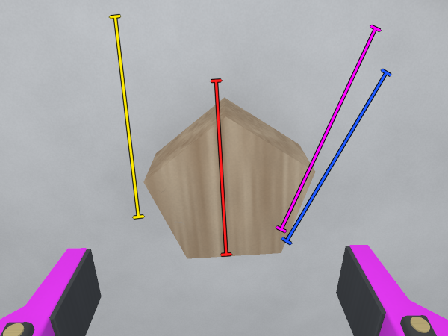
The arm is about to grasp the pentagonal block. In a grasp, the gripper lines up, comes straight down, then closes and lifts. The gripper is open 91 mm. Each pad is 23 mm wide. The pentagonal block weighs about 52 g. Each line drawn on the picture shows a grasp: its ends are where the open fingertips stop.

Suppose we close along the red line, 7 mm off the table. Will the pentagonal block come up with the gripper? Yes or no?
Yes
